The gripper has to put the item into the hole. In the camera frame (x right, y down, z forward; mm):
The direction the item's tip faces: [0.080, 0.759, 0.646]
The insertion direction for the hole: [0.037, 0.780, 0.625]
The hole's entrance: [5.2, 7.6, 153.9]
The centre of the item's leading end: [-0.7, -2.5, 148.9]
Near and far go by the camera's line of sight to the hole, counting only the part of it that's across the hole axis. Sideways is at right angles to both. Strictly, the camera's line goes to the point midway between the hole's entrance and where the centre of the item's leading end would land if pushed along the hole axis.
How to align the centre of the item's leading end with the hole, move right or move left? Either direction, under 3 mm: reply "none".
right
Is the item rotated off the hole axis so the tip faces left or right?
right
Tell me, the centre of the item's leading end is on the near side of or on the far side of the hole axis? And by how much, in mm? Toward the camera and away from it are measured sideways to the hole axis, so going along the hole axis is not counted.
2 mm to the far side
